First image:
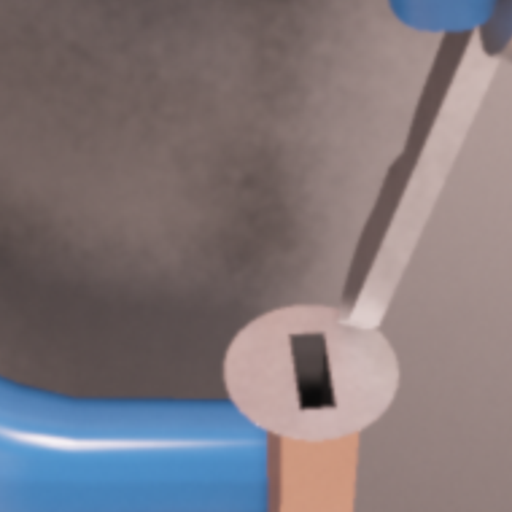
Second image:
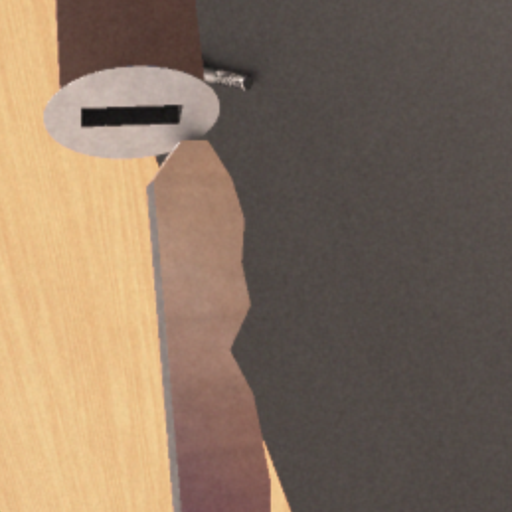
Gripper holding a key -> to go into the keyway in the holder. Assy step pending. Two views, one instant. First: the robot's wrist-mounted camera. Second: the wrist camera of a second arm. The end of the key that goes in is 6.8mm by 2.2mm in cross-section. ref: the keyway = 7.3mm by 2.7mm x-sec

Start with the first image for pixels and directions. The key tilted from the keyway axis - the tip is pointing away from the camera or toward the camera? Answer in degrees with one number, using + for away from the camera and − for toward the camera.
-4

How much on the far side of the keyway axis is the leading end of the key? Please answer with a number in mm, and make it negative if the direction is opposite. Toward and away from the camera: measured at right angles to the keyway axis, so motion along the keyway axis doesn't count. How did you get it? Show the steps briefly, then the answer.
The first image: tip at (353,316), keyway at (312,370)
The second image: tip at (190,144), keyway at (131,115)
Let g be the gap along the axis, d the offset away from the first image's camera, and s the offset to the right in the first image
s ≈ 2.8 mm
In the first image it looks 4.3 mm out along the axis: 0.62 g + 0.78 d - 0.02 s = 4.3
In the second image it looks 4.3 mm across the axis (right is positive): 0.97 d - 0.26 s = 4.3
Solving: g = 0.5 mm, d = 5.2 mm
So: 5.2

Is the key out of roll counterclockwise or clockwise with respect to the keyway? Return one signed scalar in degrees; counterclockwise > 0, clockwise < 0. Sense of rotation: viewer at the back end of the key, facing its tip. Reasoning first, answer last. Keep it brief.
Across its tip, its midline runs from (339,313) to (367,319)
Matched to the keyway, that would run from (339,314) to (366,317)
So it's rolled about 9° clockwise
So: -9

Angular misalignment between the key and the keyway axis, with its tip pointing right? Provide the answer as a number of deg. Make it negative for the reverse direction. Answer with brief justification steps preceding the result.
Tip at (353,316)
20 mm back along its center line: (438,119)
If it were straight, that would be at (366,119)
The difference has a component of 73.1 px right
At about 15.11 px/mm, that's 73.1 / 15.11 = 4.8 mm
Its back end leans asin(4.8 / 20) = 14° that way, so its tip points left
So: -14

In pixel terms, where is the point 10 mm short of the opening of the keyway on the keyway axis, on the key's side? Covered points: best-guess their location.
(315,281)

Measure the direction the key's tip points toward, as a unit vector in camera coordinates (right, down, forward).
[-0.39, 0.60, 0.69]

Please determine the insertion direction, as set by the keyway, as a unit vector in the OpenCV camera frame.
[-0.17, 0.58, 0.80]

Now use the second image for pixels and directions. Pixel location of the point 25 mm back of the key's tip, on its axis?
(221,483)

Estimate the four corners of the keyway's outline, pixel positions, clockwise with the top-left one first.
(81,107), (183,104), (179,123), (81,126)

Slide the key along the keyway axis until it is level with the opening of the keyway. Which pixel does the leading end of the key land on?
(189,138)

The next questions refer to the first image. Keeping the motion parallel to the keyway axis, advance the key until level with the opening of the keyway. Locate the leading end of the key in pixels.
(352,320)
